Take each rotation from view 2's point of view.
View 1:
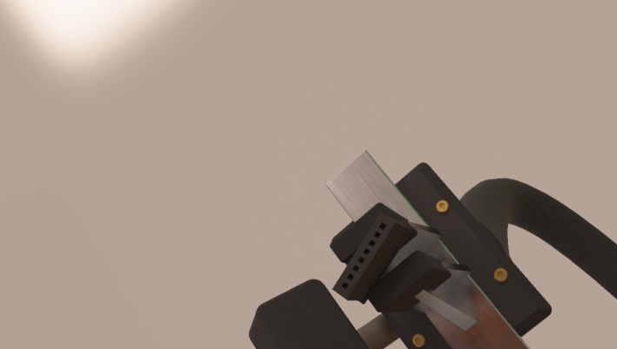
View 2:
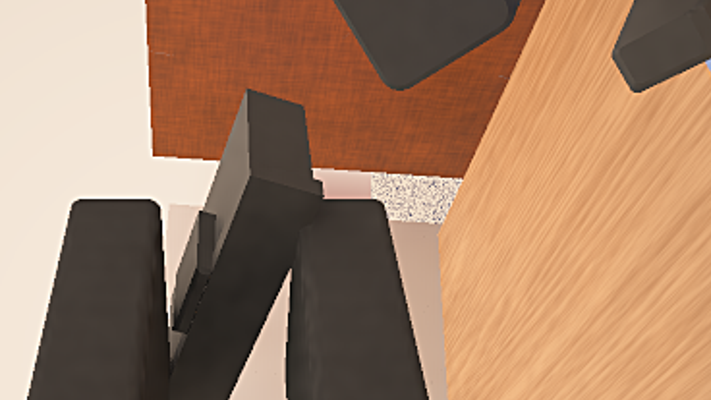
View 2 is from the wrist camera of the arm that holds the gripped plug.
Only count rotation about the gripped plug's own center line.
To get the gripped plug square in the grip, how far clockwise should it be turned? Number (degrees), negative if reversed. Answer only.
-18

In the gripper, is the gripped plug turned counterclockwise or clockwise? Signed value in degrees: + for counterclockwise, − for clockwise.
-18
